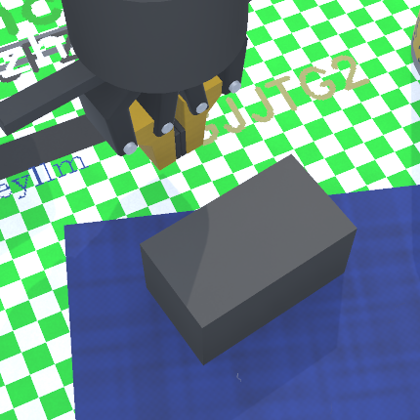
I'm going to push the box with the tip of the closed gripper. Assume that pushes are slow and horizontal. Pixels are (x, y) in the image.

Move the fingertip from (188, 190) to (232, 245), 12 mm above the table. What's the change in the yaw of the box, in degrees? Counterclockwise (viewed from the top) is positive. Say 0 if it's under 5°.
0
